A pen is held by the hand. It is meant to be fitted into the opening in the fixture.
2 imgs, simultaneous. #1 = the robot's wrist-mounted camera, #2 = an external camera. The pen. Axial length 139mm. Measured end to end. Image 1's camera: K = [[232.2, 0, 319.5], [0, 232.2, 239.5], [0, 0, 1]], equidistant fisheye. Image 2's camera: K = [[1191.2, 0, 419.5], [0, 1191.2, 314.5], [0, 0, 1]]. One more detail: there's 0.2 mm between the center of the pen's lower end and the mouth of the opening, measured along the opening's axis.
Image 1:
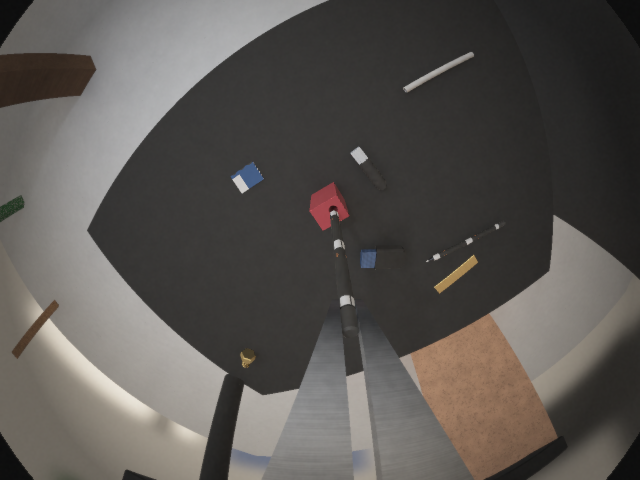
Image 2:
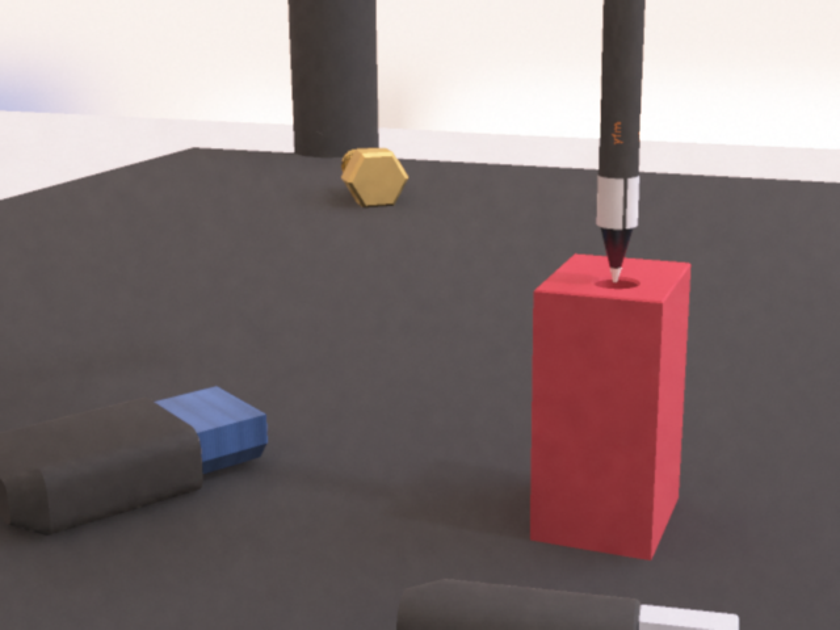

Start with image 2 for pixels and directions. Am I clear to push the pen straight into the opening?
Yes. It's lined up and straight, so push it straight in.
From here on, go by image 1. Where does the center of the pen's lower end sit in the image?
(333, 210)
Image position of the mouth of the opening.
(333, 209)
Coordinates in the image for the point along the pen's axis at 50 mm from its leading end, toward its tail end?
(337, 234)
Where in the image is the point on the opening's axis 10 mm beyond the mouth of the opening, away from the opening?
(334, 213)
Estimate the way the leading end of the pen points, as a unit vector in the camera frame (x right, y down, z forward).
[0.00, -0.47, 0.89]
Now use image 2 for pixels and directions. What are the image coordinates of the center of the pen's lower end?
(615, 281)
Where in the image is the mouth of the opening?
(615, 282)
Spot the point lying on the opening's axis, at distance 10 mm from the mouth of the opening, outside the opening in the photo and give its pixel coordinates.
(617, 230)
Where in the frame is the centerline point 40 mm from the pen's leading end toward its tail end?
(622, 64)
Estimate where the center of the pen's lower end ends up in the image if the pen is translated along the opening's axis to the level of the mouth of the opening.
(615, 282)
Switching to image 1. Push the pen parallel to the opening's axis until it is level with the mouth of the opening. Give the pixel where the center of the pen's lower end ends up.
(333, 210)
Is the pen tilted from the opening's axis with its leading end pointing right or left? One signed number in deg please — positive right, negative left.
0
